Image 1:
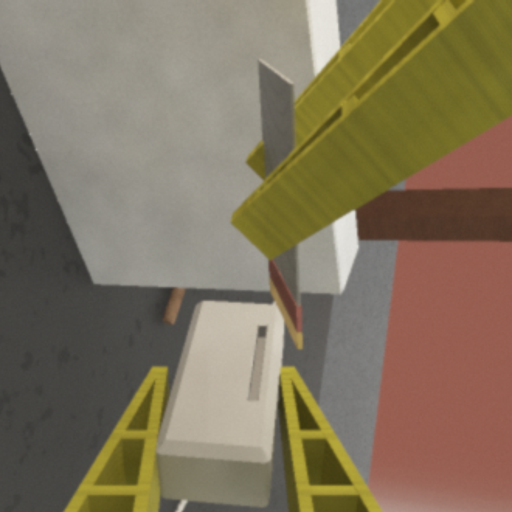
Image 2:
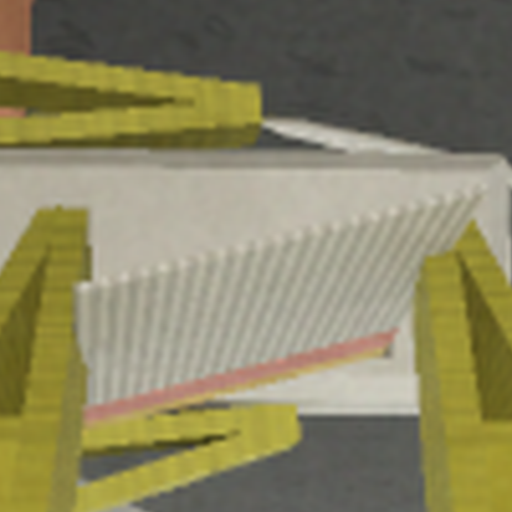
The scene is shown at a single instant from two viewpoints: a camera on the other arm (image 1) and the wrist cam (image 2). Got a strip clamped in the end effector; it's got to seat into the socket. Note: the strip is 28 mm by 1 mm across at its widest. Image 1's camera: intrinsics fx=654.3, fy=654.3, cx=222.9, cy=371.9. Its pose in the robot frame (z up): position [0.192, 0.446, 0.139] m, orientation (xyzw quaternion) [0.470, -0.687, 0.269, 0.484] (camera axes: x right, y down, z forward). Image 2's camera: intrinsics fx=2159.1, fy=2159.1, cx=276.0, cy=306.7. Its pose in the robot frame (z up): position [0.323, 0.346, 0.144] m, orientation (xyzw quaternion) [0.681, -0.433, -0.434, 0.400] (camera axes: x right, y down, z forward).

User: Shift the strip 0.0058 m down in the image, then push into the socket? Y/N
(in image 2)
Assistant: No. That move goes the wrong way. Tilt the strip's back end 5° left and 5° down in the image, pivoting on its tip. Turn it 16° clockwise, as seen from its back end. Move the strip 0.0058 m up in the image. Then slide it straight in.
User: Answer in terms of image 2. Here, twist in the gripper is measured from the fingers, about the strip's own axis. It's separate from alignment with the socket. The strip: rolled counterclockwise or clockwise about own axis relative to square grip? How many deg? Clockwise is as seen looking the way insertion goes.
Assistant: 16° counterclockwise
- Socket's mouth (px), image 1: [257, 359]
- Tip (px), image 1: [284, 317]
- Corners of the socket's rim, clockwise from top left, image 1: [258, 324], [266, 324], [257, 400], [247, 399]
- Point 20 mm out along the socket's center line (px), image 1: [260, 286]
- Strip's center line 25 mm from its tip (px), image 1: [280, 208]
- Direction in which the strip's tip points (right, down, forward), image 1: [0.09, 0.83, 0.55]
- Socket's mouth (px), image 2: [235, 342]
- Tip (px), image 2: [230, 388]
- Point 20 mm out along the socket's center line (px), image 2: [234, 312]
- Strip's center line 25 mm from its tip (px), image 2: [252, 325]
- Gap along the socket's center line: 0.0128 m
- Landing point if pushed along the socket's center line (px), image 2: [231, 403]
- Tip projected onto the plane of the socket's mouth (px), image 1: [282, 362]
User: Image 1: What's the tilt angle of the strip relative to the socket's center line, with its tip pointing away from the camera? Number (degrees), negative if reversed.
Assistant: -5
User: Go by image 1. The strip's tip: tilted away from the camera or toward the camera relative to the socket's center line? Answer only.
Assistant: Toward
